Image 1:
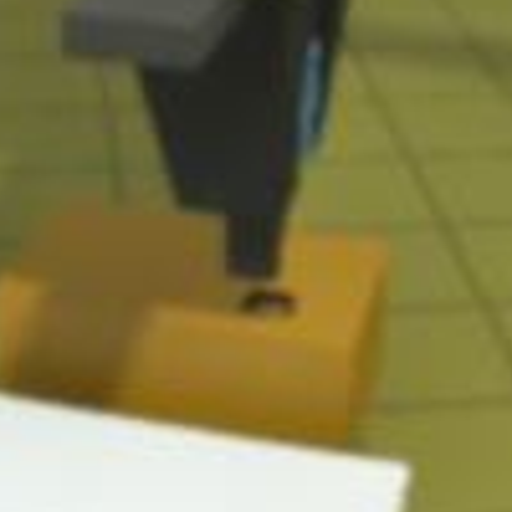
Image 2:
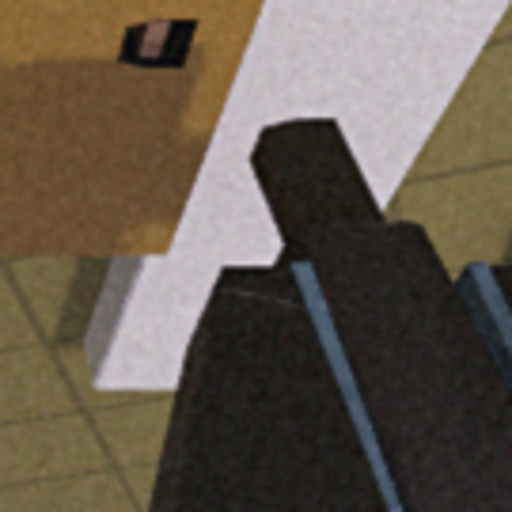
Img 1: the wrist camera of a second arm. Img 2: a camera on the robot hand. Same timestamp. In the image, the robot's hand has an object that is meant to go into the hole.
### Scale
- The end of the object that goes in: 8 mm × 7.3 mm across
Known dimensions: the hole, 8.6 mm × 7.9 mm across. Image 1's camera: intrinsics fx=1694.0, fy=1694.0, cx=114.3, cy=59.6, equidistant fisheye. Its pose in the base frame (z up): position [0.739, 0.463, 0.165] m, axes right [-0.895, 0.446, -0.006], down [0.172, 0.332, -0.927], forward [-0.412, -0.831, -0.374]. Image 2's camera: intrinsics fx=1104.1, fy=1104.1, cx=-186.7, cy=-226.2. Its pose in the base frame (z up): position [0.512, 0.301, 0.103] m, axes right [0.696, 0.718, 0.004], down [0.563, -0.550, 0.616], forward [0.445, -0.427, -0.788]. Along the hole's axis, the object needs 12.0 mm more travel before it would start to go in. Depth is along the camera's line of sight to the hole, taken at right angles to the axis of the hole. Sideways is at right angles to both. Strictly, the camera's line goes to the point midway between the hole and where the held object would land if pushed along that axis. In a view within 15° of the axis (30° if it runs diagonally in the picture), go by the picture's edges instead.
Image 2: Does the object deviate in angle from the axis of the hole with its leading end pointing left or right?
left

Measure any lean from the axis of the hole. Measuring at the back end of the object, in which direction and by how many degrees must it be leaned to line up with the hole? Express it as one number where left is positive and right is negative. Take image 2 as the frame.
+3°

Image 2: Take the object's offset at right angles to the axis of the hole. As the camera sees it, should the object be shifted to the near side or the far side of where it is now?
the near side

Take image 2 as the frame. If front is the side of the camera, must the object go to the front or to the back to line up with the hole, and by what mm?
To the front, 4 mm.

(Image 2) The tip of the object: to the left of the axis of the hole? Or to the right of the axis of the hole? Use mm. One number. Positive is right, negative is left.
10

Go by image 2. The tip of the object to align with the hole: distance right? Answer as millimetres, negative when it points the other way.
-10
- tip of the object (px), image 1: (255, 268)
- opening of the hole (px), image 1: (269, 302)
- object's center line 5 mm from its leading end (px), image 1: (256, 241)
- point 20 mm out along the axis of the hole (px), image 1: (273, 193)
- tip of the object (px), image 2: (288, 140)
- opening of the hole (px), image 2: (156, 44)
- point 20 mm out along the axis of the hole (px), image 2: (207, 211)
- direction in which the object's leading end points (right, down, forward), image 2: [-0.06, -0.61, 0.79]
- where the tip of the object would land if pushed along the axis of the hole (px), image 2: (251, 45)
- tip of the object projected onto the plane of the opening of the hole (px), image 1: (253, 334)
